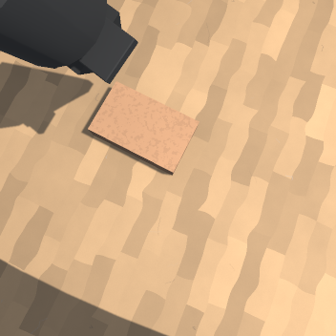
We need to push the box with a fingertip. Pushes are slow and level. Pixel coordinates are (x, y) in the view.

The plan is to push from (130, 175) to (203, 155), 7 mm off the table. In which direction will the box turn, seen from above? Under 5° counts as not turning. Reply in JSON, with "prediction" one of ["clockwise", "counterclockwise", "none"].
{"prediction": "counterclockwise"}
